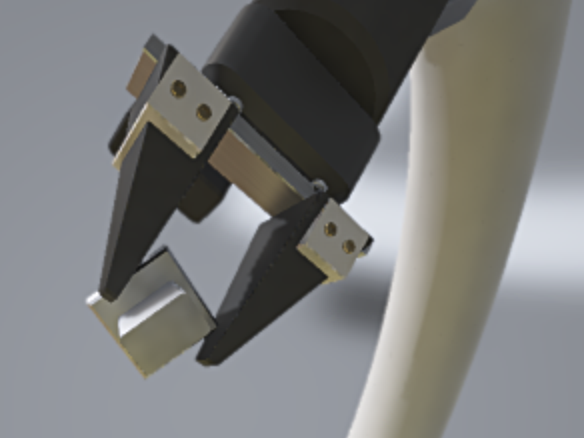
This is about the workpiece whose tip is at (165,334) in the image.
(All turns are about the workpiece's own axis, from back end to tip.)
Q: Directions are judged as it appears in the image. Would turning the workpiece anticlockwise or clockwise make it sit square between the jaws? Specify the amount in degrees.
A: 20° anticlockwise
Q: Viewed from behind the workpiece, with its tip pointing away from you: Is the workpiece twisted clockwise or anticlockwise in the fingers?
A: Anticlockwise
